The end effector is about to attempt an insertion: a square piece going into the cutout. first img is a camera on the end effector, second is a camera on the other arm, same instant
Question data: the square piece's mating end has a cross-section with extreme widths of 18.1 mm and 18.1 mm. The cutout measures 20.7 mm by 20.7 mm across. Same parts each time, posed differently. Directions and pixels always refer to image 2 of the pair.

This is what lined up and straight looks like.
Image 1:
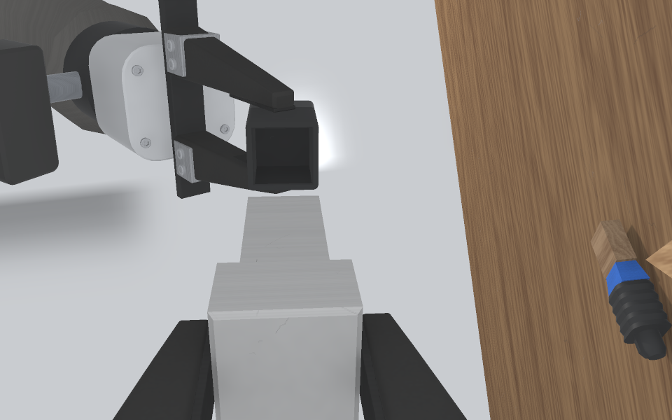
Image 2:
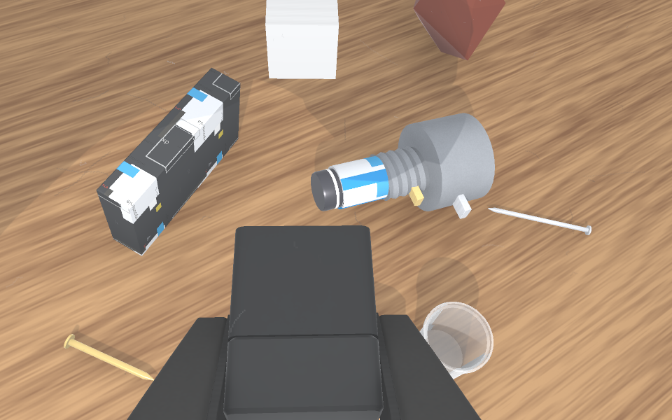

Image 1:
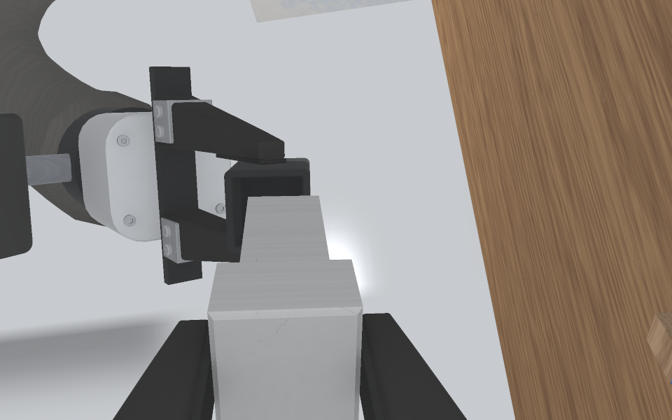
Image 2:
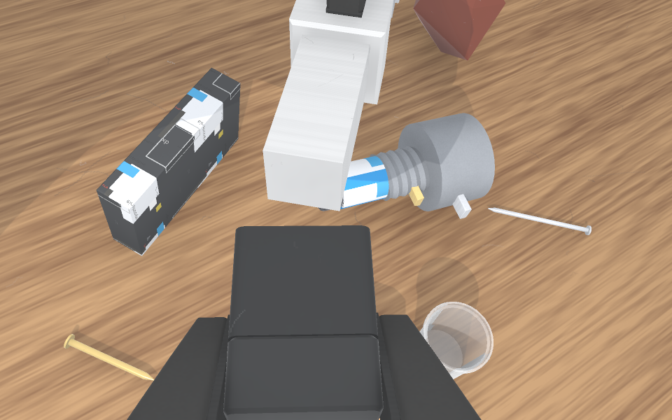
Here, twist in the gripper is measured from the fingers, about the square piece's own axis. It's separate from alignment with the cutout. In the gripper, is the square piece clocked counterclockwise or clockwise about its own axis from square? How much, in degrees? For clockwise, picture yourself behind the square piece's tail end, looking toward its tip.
0°
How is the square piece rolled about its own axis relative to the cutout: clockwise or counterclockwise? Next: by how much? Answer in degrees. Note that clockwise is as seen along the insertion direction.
clockwise, 1°
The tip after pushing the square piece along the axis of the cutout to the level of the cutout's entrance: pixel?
[303, 271]

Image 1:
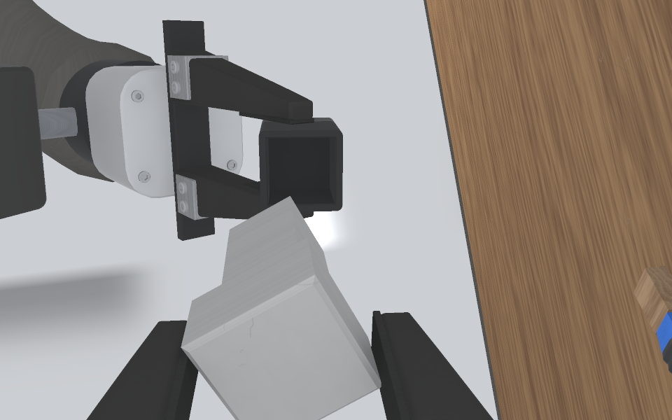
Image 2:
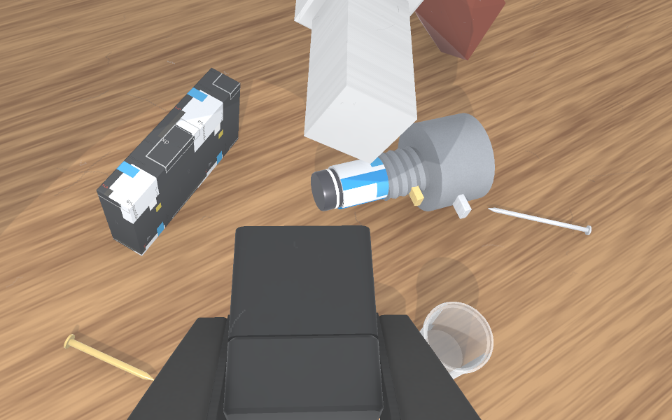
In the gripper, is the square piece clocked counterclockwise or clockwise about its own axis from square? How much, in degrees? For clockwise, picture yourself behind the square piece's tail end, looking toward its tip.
counterclockwise, 29°
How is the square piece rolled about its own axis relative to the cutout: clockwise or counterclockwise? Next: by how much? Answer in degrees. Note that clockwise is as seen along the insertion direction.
counterclockwise, 29°
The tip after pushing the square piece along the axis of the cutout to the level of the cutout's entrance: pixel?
[367, 239]
